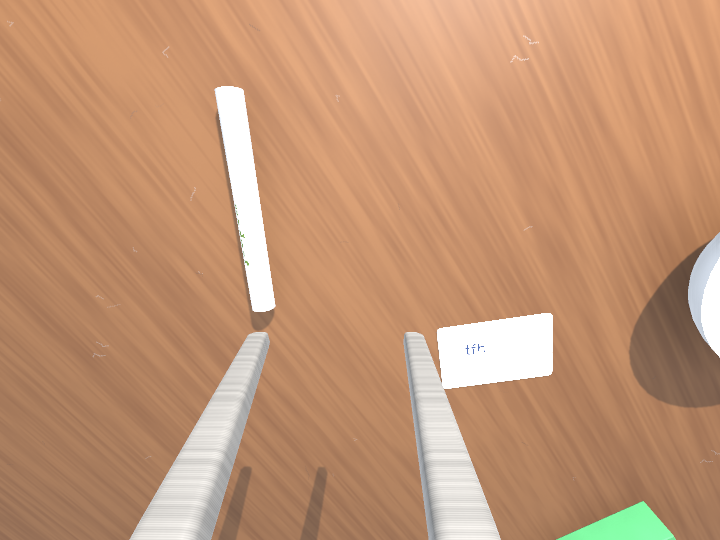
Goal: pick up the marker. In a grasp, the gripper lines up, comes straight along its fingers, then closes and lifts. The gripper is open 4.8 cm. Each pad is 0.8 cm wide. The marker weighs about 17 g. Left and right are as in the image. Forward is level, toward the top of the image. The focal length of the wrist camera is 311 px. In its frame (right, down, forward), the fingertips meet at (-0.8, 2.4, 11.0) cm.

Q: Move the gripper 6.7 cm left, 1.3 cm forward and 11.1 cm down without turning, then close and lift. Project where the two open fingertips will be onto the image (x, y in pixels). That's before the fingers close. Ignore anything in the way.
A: (217, 241) and (286, 241)

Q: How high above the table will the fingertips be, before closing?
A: 0.5 cm

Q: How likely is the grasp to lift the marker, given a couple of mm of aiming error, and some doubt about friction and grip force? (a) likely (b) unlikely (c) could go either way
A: a
